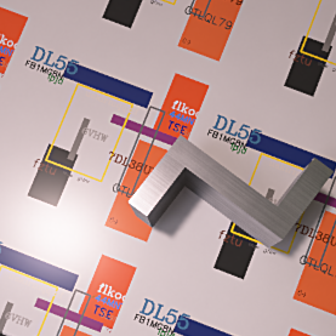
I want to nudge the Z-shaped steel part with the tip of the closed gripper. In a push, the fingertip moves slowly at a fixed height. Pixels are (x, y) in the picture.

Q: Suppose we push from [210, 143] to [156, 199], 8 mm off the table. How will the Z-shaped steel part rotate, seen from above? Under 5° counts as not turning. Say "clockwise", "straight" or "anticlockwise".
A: anticlockwise
